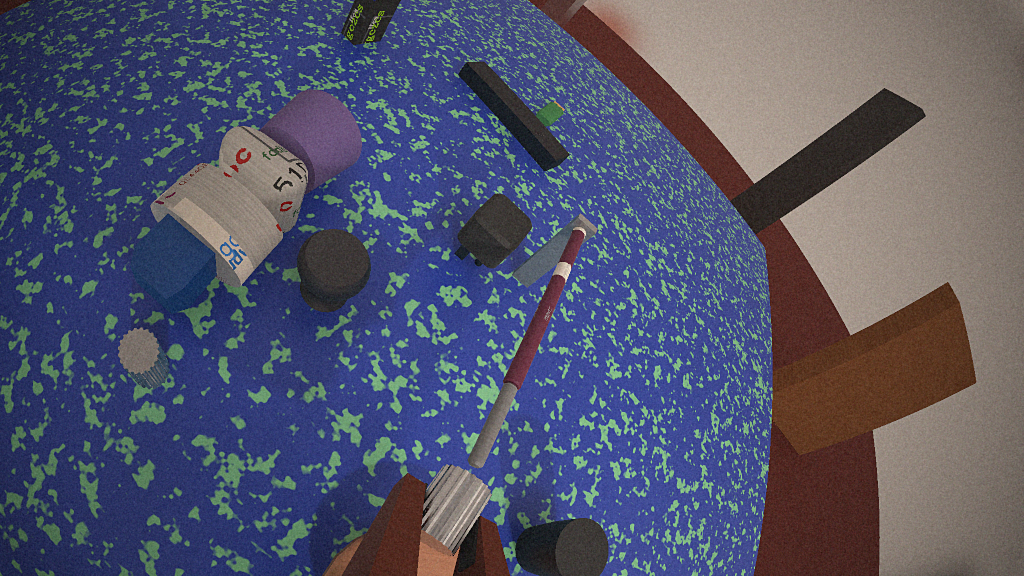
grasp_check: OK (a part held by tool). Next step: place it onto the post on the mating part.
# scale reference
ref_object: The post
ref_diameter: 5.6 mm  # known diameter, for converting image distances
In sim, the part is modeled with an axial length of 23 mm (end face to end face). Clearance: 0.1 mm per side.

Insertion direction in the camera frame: [0.35, -0.65, 0.68]
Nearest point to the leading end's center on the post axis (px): x=464, y=485
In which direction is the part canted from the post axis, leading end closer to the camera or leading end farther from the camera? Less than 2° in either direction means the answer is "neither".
Farther
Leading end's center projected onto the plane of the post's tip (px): x=476, y=461
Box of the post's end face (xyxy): [468, 462, 479, 468]
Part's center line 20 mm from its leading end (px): x=432, y=533
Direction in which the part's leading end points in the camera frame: [0.45, -0.53, 0.72]
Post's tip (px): x=474, y=465
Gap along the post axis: 8 mm
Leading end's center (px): x=466, y=482
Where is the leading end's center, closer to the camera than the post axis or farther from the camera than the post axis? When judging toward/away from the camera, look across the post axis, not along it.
Closer
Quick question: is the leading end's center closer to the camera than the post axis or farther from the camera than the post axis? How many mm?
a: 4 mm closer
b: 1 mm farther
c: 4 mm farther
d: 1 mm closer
a
